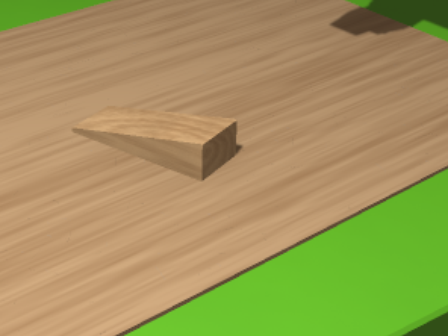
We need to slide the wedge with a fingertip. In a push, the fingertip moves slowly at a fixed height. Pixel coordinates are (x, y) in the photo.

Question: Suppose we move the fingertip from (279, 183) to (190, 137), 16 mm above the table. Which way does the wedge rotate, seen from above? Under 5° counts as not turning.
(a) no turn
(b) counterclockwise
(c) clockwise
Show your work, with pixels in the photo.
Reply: In the photo, it goes mostly left.
The center of mass is at (169, 137). Projected to the push's height, it's at (169, 125).
The push's line passes through the center of mass.
Pushing left, through the center of mass, slides it with almost no turn.
Answer: a
